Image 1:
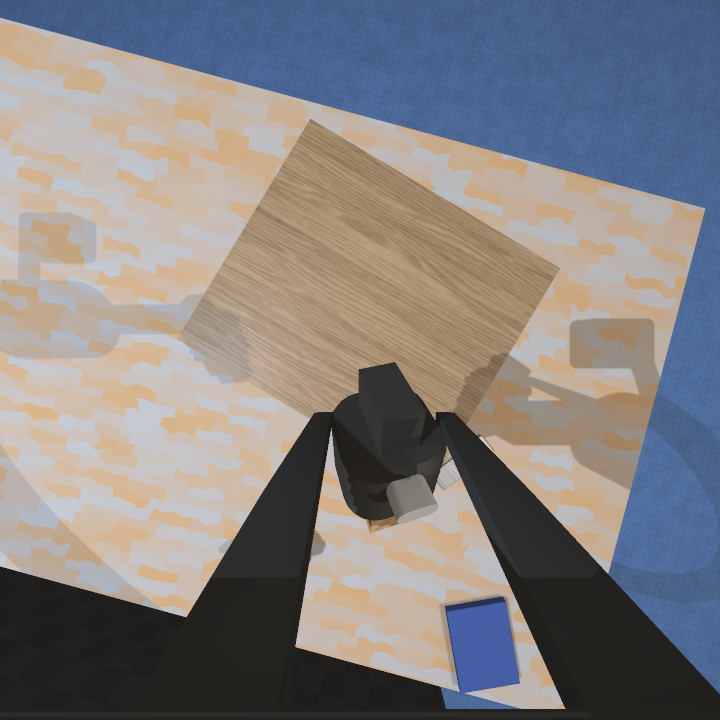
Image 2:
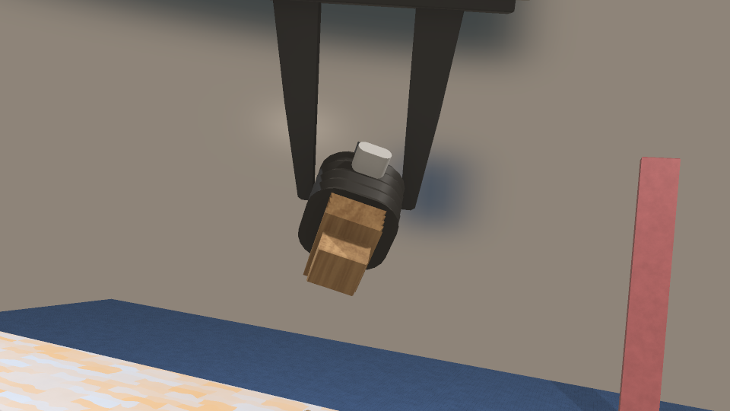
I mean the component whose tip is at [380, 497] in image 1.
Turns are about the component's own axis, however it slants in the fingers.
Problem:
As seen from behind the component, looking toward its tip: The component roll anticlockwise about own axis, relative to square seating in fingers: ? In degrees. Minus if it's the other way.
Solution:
17
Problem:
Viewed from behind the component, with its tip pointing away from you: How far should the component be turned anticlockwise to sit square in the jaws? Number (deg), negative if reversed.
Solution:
-17
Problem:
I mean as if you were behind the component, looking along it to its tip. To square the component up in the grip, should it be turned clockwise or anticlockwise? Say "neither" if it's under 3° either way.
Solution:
clockwise
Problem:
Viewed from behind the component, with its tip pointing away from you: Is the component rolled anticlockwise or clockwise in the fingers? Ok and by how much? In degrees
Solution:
anticlockwise, 17°
